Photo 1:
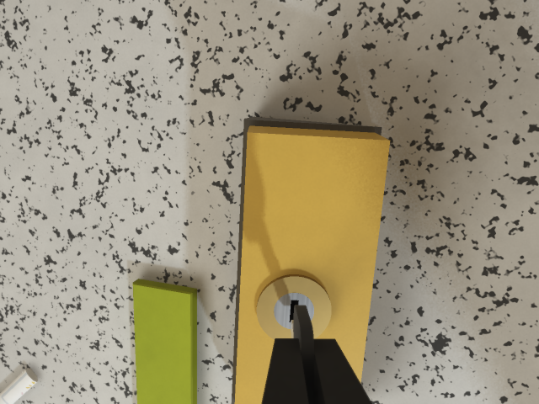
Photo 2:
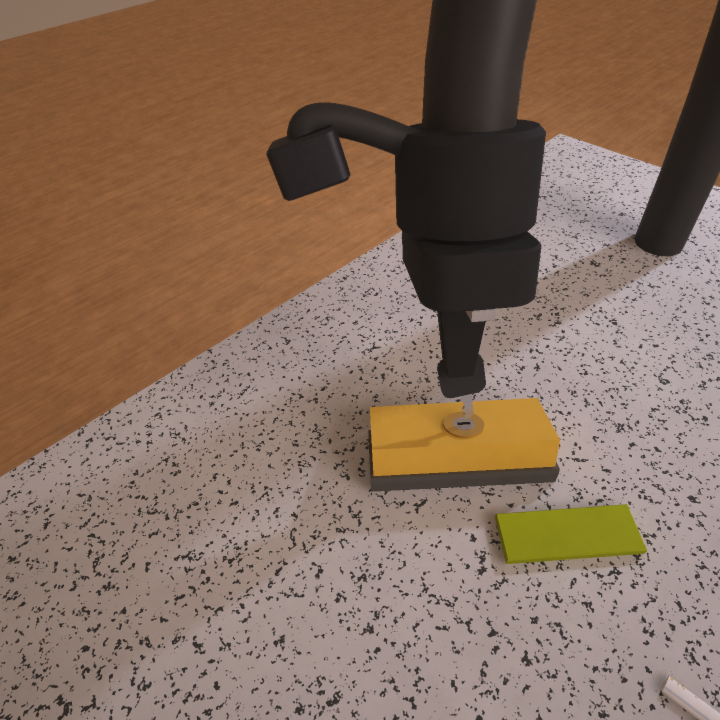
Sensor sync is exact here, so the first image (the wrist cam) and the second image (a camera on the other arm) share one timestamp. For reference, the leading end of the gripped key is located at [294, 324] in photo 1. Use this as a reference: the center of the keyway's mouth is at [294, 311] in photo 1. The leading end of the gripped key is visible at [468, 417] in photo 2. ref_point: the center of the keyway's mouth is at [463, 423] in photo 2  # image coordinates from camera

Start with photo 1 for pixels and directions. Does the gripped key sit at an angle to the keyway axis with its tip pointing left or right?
left

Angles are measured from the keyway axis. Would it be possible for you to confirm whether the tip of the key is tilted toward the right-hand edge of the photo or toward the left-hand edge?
It is tilted toward the left-hand edge.

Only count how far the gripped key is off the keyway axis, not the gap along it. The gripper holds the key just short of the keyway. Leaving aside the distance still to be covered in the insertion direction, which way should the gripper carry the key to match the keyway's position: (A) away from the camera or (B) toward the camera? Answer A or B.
B

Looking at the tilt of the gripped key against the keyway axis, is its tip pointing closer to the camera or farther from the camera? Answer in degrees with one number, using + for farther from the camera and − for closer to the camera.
9
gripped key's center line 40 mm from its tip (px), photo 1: [305, 376]
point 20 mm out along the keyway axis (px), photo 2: [465, 397]
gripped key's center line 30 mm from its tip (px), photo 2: [462, 378]
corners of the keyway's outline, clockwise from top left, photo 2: [456, 422], [469, 421], [470, 424], [457, 425]
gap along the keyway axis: 5 mm
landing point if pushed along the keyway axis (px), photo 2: [467, 423]
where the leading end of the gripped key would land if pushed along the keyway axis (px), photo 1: [293, 317]
